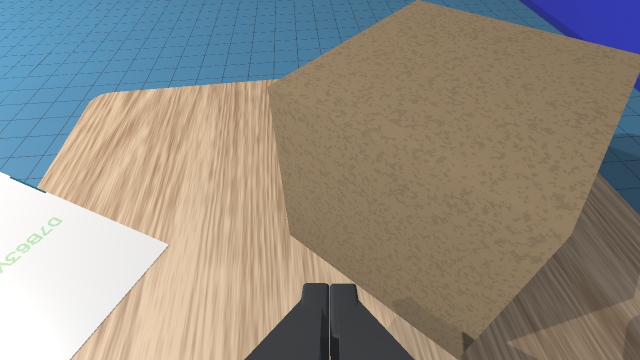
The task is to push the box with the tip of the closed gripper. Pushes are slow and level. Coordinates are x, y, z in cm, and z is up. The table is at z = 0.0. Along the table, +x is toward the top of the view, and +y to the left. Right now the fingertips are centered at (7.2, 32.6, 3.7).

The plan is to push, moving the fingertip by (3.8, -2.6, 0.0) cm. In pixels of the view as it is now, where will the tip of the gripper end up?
(398, 209)

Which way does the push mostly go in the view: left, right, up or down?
up

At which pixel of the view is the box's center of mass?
(435, 161)

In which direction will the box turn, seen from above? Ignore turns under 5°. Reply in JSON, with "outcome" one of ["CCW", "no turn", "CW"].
{"outcome": "no turn"}

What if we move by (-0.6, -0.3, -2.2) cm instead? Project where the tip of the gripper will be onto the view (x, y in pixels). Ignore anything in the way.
(340, 354)

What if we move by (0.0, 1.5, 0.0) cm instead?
(278, 310)
